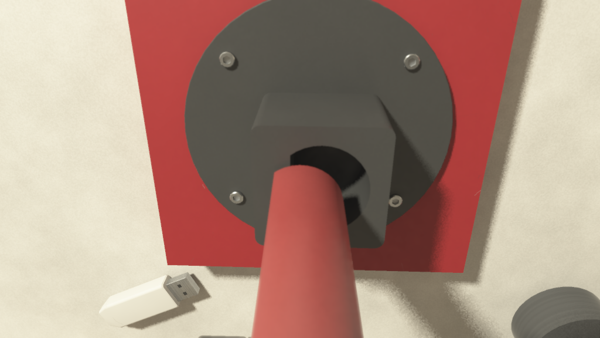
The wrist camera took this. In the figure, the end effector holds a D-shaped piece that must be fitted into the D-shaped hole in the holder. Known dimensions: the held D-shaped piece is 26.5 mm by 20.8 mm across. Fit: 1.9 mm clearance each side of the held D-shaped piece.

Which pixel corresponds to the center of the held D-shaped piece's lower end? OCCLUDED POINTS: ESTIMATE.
(300, 203)
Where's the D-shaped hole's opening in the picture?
(320, 191)
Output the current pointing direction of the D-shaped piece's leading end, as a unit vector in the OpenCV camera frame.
[0.01, -0.45, 0.89]
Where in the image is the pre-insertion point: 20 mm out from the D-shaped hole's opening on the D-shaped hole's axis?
(321, 227)
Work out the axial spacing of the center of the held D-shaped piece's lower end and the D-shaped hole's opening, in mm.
1.4
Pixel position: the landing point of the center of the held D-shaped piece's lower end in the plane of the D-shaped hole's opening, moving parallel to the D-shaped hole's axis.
(300, 201)
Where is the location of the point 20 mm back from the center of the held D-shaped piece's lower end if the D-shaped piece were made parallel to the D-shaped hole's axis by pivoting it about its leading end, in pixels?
(297, 242)
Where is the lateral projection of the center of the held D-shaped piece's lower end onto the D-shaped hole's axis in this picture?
(320, 193)
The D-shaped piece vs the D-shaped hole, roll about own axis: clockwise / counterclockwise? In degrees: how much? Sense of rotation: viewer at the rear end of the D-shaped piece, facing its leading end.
1 deg counterclockwise
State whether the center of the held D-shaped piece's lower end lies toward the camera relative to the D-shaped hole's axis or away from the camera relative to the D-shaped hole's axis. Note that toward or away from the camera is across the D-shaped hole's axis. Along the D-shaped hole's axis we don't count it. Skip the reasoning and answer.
Away
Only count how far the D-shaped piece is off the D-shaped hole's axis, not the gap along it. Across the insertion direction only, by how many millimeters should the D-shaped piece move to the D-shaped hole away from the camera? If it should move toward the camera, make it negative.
-3.9 mm
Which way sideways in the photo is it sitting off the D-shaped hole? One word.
left
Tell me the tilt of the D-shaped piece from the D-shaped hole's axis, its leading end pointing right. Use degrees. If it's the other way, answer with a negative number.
-1
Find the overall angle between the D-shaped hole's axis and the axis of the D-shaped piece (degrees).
1
